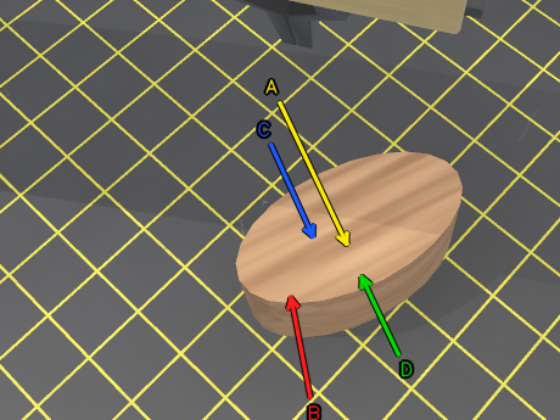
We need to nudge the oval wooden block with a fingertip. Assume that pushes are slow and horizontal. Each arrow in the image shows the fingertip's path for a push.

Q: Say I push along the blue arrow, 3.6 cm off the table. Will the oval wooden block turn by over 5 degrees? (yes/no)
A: yes
